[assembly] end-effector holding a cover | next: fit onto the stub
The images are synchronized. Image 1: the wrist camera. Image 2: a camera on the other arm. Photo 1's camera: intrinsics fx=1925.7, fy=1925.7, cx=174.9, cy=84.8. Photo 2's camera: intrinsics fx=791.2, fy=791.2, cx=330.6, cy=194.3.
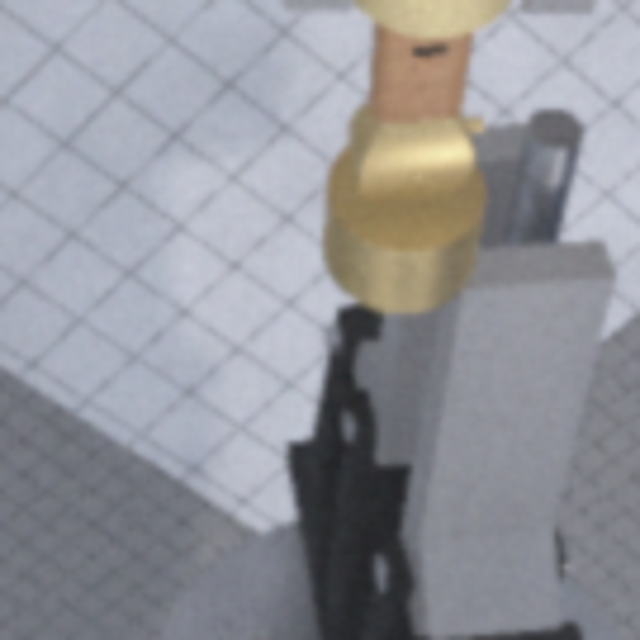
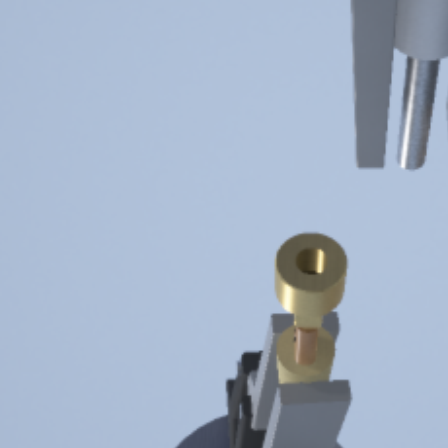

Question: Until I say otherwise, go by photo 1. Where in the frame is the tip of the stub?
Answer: (555, 128)

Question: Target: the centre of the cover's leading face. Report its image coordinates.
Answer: (398, 252)

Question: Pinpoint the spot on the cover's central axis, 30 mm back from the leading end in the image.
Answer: (421, 44)

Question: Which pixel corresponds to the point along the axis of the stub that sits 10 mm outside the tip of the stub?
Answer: (570, 62)

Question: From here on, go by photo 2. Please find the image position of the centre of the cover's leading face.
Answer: (311, 261)

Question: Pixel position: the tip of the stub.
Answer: (410, 158)

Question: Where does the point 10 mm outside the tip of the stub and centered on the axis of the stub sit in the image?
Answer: (407, 186)

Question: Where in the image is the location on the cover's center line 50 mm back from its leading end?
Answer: (304, 370)

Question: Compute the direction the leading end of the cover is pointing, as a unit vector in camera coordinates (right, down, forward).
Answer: [0.05, -0.63, -0.78]

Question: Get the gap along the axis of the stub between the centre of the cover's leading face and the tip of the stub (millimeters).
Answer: 6.0 mm

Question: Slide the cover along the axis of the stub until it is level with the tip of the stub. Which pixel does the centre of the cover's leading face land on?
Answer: (310, 245)

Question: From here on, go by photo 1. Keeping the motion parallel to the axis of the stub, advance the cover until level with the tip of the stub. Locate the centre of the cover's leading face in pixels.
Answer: (392, 291)

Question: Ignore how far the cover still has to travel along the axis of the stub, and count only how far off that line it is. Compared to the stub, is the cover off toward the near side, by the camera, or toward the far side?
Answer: Toward the near side, 27.9 mm.

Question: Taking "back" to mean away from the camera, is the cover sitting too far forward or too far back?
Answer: too far forward

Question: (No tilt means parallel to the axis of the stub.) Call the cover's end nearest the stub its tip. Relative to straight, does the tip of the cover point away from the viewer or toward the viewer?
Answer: away

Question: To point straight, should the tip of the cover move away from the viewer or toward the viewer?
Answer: toward

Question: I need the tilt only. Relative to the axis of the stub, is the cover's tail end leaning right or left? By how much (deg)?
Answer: Left, 1°

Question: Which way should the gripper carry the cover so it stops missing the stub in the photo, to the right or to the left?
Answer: It should carry it to the right.

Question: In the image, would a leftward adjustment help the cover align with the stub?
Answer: No

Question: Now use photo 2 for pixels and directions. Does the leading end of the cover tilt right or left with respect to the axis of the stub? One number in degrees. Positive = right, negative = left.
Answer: 3

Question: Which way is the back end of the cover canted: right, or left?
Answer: It's canted left.
